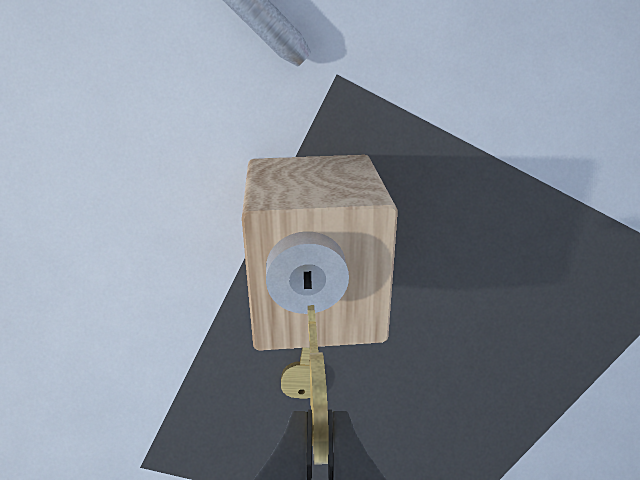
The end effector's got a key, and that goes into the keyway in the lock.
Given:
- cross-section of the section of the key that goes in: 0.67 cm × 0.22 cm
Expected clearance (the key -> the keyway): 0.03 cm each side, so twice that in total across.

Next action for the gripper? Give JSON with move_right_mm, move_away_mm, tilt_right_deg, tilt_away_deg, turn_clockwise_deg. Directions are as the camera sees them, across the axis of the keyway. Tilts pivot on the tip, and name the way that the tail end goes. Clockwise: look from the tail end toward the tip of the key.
{"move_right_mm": 0.1, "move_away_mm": -3.0, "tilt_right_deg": 2, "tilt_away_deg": 1, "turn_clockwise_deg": 0}
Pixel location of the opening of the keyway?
(307, 280)
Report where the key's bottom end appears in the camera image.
(310, 307)
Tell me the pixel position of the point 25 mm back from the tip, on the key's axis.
(314, 360)
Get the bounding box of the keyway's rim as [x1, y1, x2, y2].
[303, 271, 311, 289]
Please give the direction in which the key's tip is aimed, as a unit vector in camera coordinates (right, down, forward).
[-0.06, -0.46, 0.89]
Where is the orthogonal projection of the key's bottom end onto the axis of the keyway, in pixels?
(310, 300)
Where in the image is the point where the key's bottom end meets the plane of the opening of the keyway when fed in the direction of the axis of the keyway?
(308, 287)
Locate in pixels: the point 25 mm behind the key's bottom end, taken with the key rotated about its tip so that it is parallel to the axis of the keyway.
(317, 361)
